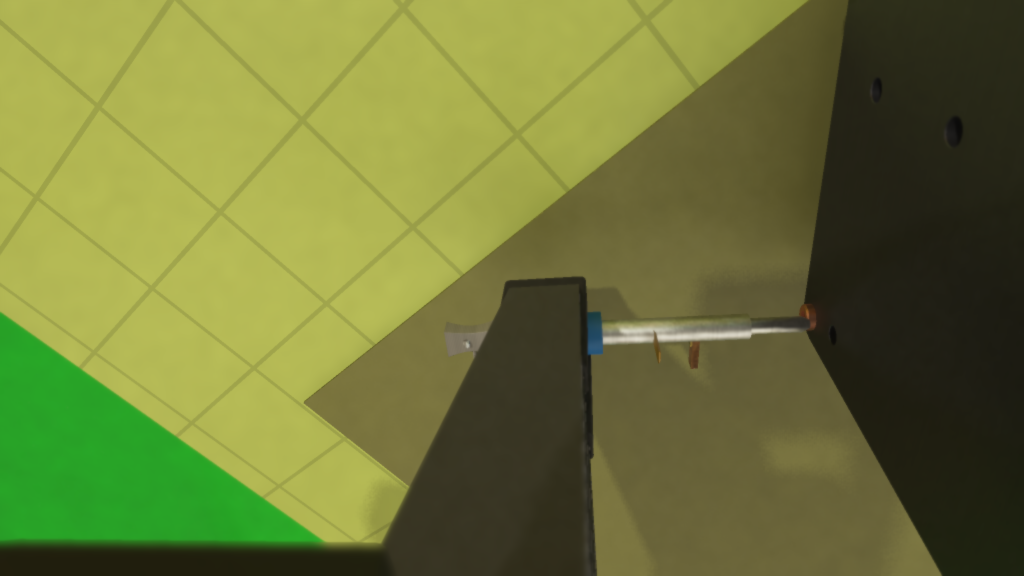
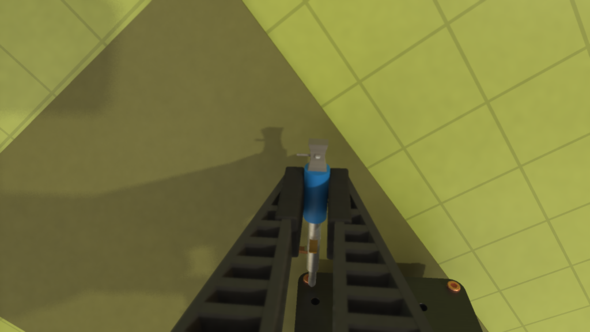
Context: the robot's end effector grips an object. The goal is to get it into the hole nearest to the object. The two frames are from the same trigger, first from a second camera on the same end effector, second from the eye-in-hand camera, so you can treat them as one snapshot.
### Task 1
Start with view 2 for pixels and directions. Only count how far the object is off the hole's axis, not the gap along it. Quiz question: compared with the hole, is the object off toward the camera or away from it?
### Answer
Away from it

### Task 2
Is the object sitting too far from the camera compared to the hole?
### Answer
Yes

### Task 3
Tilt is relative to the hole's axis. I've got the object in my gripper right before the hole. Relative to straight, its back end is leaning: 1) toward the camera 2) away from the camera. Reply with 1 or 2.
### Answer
1

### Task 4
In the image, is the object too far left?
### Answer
Yes
